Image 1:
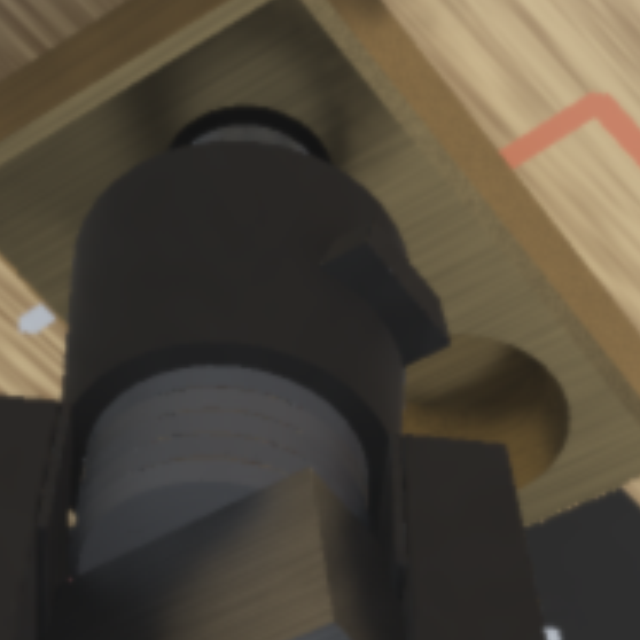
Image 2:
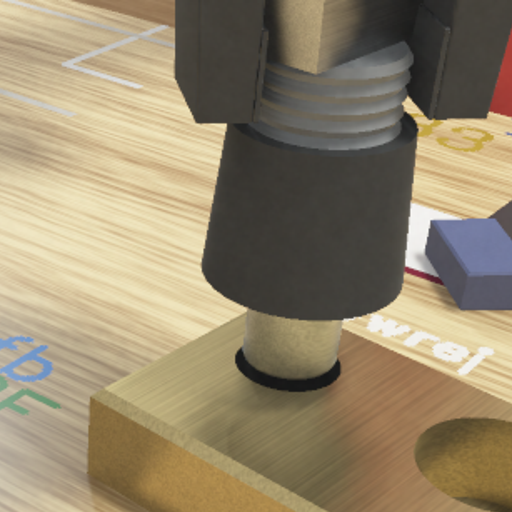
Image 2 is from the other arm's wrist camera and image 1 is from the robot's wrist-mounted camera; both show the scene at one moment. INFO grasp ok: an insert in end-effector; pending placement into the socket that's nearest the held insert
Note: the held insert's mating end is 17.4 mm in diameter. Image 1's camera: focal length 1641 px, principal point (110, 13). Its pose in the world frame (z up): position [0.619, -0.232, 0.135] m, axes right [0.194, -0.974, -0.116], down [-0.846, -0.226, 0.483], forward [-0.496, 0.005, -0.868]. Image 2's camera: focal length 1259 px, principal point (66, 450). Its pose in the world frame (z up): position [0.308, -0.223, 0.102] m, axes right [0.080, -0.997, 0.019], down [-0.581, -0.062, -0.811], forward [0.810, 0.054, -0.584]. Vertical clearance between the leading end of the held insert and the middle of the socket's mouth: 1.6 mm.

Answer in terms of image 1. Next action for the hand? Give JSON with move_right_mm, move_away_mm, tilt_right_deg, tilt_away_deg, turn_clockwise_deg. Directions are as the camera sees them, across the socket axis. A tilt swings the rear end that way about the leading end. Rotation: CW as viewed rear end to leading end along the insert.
{"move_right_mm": 0.0, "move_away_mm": 0.0, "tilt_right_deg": 0, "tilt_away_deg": 0, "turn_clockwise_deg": 0}
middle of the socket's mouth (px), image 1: (247, 177)
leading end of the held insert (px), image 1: (247, 185)
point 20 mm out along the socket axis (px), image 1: (239, 286)
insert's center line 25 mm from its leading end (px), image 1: (236, 327)
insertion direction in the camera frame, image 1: [0.12, -0.48, 0.87]
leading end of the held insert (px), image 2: (288, 355)
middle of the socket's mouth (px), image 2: (287, 363)
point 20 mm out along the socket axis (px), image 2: (301, 267)
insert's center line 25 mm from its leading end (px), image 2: (306, 233)
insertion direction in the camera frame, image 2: [-0.02, 0.81, 0.58]
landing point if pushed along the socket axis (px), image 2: (287, 363)
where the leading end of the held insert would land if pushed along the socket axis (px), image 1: (247, 177)
